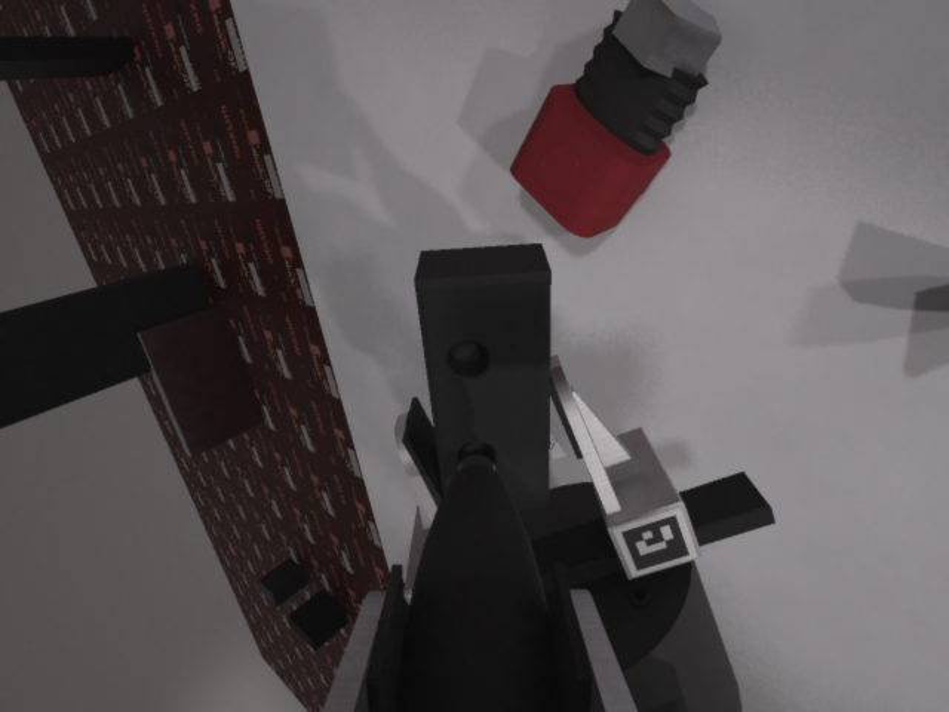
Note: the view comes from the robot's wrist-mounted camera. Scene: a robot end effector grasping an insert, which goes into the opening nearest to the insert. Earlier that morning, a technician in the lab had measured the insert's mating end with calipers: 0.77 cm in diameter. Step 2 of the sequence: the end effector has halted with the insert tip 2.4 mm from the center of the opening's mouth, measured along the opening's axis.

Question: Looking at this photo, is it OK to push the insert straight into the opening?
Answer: Yes. It's lined up and straight, so guide it straight in.
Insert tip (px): (476, 465)
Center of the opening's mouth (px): (476, 457)
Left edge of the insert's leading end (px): (461, 465)
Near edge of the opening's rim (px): (476, 442)
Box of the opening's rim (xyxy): [457, 442, 495, 471]
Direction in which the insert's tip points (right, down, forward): [0.00, -0.52, 0.86]
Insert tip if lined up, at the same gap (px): (476, 465)
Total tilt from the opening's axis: 0°
